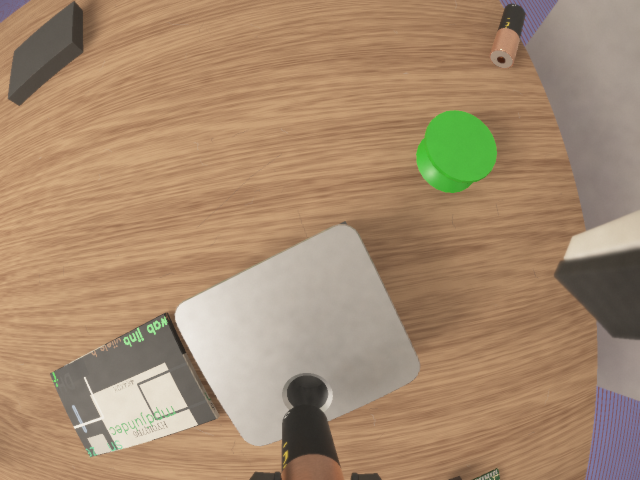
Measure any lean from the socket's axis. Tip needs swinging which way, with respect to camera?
Toward the camera.

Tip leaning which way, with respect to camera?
Away from the camera.

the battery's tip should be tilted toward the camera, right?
yes

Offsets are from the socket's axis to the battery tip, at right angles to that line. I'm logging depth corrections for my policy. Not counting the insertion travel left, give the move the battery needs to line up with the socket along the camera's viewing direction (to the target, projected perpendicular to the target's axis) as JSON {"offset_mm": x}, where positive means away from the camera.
{"offset_mm": -4.2}

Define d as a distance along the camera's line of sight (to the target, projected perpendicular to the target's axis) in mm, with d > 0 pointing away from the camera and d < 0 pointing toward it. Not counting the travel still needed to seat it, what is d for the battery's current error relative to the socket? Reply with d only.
4.2

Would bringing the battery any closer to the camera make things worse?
No

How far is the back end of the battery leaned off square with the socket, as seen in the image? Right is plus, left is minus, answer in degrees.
5°
